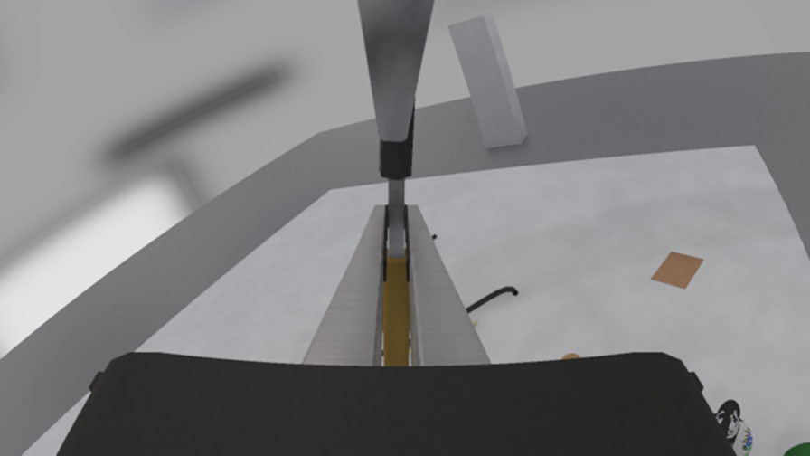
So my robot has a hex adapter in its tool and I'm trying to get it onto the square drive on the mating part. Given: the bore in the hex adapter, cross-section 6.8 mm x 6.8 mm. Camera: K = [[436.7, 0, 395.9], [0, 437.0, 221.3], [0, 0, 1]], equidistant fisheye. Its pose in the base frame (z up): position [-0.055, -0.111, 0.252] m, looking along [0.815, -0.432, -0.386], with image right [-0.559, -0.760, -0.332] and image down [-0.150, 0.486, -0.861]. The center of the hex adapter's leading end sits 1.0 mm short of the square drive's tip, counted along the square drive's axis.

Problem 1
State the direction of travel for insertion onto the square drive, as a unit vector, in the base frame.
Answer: [0.19, 0.27, -0.94]
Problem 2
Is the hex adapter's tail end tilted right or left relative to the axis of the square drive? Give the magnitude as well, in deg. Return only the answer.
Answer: right, 2°
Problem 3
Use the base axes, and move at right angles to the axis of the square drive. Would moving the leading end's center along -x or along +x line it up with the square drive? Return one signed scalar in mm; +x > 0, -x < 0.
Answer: -2
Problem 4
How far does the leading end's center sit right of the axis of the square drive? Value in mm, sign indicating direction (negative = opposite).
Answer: -1
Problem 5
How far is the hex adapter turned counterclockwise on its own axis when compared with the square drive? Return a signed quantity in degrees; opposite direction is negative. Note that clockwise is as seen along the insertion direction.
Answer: -21
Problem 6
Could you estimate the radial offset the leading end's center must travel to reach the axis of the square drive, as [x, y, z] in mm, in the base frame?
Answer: [-2.4, 1.1, -0.1]
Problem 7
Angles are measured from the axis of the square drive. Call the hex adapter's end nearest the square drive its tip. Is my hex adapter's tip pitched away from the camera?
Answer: Yes.
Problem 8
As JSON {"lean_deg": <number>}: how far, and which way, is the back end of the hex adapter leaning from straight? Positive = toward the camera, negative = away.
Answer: {"lean_deg": 5}
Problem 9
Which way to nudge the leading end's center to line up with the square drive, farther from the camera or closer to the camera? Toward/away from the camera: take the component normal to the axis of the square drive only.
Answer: closer
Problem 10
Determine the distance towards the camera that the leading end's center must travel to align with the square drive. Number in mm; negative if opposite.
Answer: +3
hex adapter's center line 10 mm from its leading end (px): (395, 148)
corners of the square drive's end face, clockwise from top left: (387, 175), (404, 175), (405, 181), (387, 181)
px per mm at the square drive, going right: 2.7
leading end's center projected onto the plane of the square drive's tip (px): (395, 176)
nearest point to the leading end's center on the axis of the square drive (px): (396, 175)
